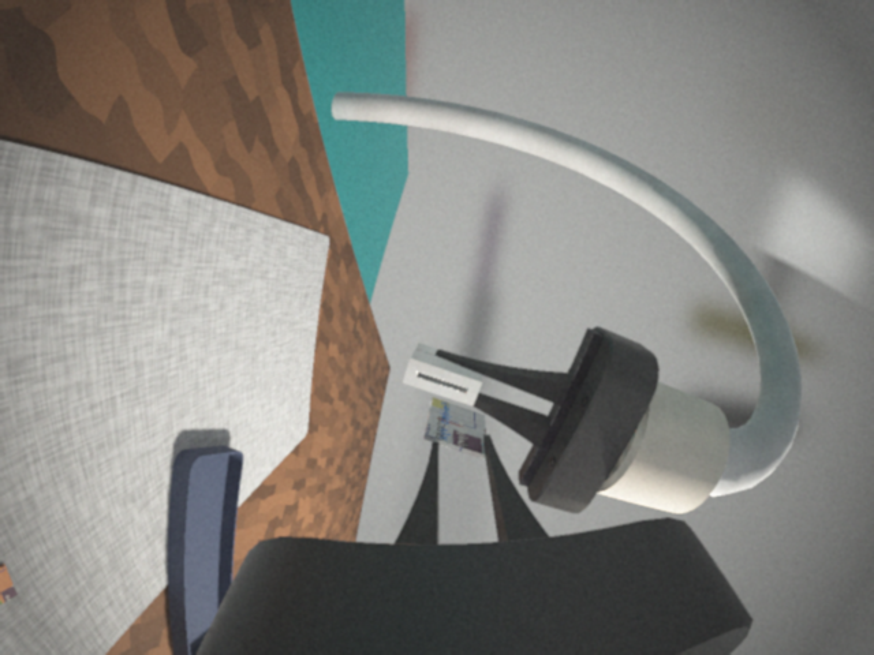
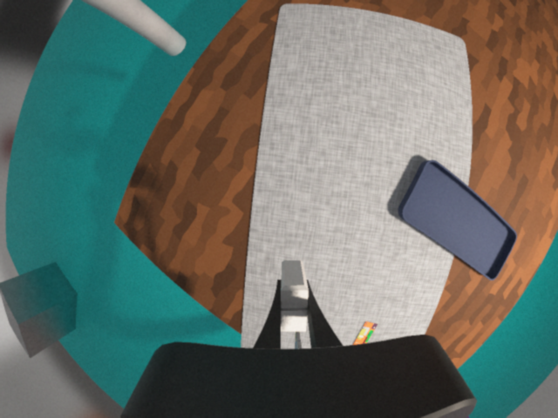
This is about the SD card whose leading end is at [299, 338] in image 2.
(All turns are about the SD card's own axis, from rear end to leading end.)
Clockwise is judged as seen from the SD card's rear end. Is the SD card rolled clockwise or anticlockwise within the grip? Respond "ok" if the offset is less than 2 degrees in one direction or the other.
Clockwise
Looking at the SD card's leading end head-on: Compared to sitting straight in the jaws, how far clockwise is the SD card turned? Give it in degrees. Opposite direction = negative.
-22
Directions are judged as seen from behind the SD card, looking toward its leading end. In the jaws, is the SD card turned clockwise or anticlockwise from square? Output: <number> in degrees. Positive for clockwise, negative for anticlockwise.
22
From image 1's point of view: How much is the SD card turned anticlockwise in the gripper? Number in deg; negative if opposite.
-22
